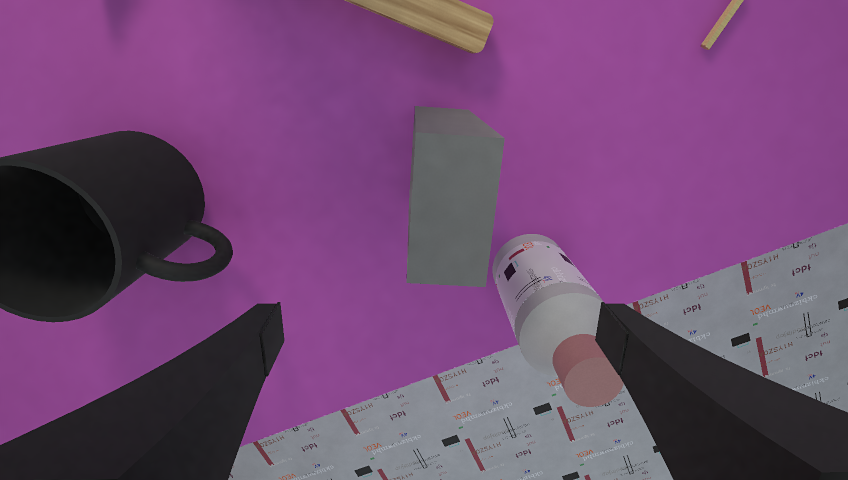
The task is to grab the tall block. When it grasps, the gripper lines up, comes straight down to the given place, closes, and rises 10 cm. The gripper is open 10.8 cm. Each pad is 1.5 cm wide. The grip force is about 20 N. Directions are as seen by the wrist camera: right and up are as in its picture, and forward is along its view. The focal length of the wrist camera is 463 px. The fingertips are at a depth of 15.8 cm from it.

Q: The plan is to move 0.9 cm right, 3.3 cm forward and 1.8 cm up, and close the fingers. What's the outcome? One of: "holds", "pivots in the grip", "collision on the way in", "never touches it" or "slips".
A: never touches it

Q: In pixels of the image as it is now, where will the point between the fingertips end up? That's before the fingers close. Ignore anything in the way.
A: [459, 264]

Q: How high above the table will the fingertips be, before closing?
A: 13.2 cm

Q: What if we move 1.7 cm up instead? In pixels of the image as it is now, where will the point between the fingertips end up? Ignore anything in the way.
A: [441, 272]

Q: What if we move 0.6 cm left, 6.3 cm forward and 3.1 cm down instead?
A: [424, 363]

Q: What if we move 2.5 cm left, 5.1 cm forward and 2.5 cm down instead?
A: [381, 357]
